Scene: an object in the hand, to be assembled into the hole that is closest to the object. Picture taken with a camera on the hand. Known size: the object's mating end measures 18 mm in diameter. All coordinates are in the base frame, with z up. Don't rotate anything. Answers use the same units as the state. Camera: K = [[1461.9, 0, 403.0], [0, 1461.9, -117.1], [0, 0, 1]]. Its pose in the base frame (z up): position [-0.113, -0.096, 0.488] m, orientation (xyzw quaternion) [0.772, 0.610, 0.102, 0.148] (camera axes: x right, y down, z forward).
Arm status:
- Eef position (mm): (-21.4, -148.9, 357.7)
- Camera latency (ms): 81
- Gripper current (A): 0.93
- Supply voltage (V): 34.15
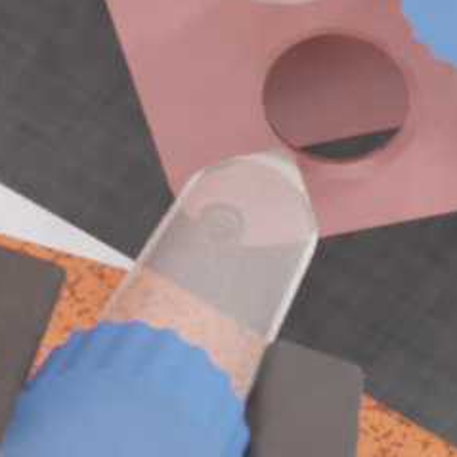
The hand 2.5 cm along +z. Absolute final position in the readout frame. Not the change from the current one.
(-21.4, -148.9, 382.7)
